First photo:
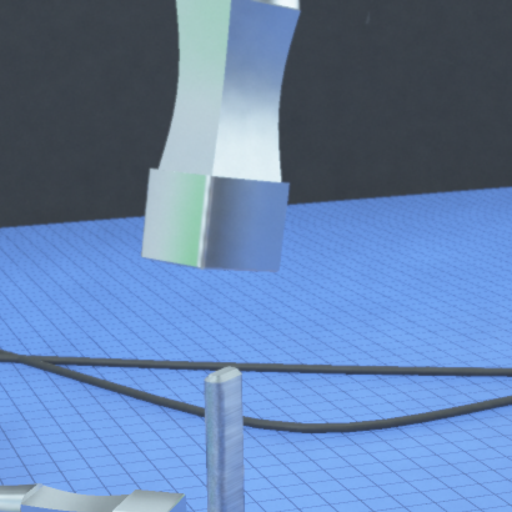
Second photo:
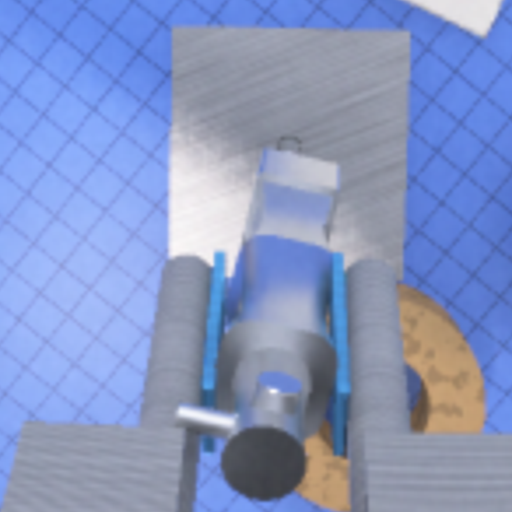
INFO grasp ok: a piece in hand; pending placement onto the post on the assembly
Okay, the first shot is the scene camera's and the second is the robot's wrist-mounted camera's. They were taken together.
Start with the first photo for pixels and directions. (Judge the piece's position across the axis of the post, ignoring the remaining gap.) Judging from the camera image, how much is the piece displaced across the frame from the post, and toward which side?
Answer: 1.3 mm toward the left

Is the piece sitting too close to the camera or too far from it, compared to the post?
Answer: Too close

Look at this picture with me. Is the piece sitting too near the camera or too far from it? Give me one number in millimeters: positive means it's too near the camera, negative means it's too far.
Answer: +1.9 mm

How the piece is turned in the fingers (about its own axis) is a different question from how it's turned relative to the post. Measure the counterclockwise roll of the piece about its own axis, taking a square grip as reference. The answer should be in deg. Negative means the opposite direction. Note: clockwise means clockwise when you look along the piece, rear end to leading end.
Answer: -11.7

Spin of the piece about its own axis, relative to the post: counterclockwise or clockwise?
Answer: clockwise

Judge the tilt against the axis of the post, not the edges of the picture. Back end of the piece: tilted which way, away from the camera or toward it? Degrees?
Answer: Away from the camera, 7.6°
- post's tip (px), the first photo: (222, 371)
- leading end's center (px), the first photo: (210, 265)
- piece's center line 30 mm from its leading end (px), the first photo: (234, 39)
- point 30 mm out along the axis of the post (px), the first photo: (217, 154)
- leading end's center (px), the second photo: (290, 202)
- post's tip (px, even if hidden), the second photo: (290, 202)
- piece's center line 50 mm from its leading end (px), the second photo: (276, 339)
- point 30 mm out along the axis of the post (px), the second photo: (290, 233)
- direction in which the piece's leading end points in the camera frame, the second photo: [0.07, -0.27, 0.96]
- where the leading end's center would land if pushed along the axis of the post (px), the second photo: (290, 188)
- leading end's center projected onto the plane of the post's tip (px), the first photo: (213, 375)

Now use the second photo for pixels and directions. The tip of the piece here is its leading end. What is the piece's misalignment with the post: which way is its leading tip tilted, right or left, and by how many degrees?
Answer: Right, 2.1 degrees

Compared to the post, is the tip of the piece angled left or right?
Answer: Right.

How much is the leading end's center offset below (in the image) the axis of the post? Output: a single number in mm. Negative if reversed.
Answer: -2.3
